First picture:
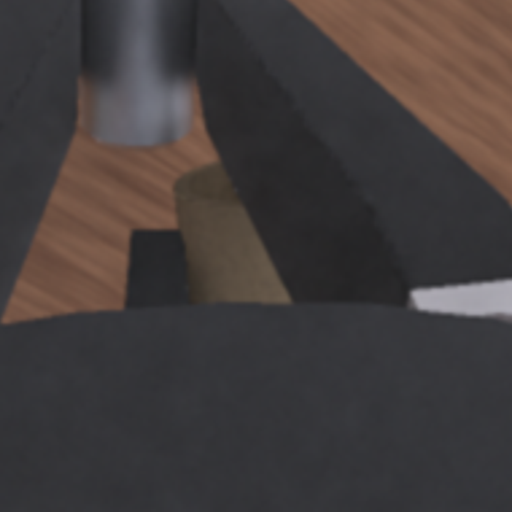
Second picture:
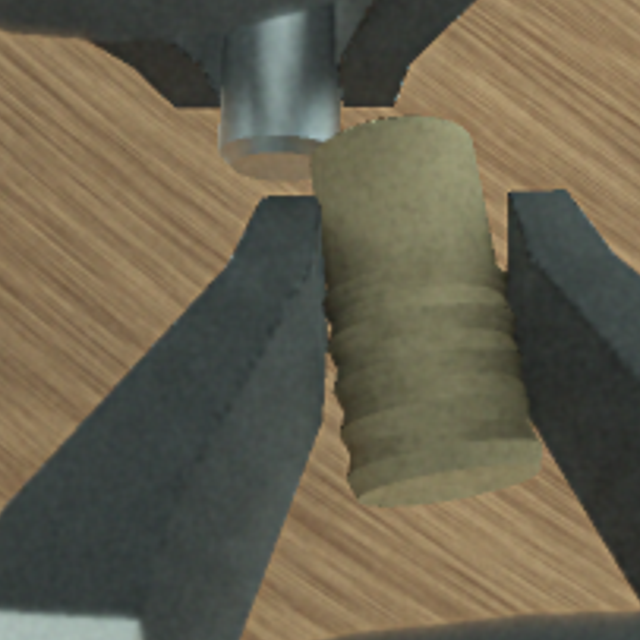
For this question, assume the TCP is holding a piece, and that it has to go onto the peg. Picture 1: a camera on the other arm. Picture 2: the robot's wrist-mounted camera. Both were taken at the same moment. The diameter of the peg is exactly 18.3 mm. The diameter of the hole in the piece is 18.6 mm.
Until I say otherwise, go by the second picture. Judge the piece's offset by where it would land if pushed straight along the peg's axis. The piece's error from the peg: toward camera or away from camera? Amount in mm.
Toward camera, 13.2 mm.
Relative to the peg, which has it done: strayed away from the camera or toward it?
toward
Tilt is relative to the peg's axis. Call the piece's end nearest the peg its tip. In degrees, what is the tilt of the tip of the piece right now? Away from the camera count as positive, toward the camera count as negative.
+8.3°
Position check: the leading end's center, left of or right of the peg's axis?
right
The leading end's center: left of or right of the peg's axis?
right
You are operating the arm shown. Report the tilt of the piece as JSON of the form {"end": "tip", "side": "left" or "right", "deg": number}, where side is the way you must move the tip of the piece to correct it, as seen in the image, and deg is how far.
{"end": "tip", "side": "right", "deg": 7.0}
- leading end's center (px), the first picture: (246, 178)
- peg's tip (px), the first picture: (136, 133)
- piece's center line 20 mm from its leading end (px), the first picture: (258, 292)
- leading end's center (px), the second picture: (391, 154)
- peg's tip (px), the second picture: (279, 167)
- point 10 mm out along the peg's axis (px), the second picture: (279, 232)
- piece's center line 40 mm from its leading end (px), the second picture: (439, 436)
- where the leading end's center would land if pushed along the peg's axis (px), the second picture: (390, 139)
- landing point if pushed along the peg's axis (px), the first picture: (247, 166)
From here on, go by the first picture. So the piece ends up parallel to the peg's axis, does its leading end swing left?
no
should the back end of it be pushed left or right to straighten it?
left
